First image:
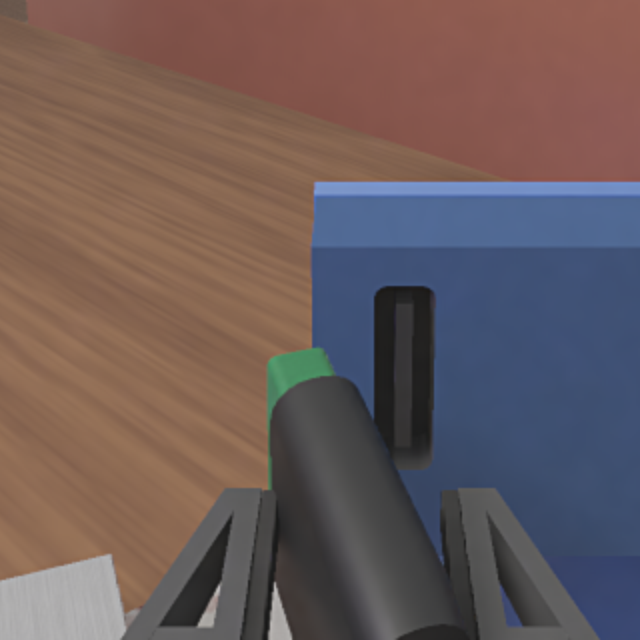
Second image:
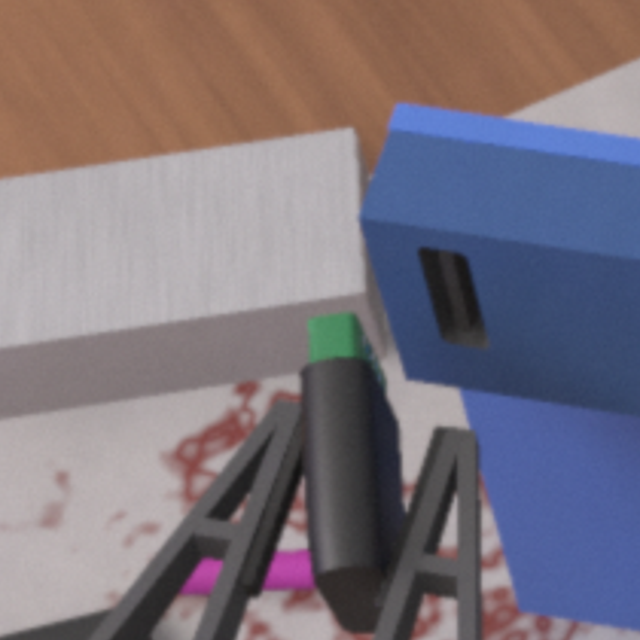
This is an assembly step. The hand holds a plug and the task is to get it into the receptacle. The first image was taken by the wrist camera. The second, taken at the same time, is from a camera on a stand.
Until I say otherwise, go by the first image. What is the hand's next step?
Swing the plug's back end 18.8° left and 9.3° toward the camera, pivoting on its leading end. Shift the plug 14 mm right and 1 mm toward the camera. Then guide it straight in.
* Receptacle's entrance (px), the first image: (403, 380)
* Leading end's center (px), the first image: (295, 436)
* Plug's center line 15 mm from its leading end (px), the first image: (331, 529)
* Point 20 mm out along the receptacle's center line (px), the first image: (410, 475)
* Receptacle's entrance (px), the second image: (454, 298)
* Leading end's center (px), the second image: (347, 348)
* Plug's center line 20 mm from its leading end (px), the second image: (354, 469)
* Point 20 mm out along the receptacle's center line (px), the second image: (416, 408)
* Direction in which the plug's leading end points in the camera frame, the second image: [-0.15, -0.86, 0.49]
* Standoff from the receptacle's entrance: 11 mm
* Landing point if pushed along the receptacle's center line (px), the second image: (369, 289)
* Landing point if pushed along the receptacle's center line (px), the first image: (300, 388)
